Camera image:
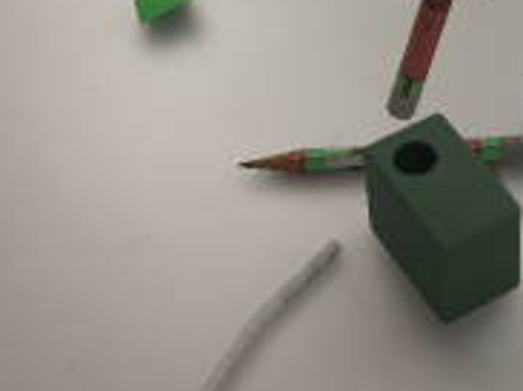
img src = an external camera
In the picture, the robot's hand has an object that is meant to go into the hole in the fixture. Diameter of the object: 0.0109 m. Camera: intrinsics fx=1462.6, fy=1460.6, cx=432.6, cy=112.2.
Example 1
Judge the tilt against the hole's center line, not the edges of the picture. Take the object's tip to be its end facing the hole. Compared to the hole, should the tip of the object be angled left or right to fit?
Right.
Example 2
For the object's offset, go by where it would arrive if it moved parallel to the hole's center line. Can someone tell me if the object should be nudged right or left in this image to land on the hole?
It should be nudged right.
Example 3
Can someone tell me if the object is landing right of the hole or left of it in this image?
It's landing left of it.
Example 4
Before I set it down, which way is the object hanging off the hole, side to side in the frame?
Left
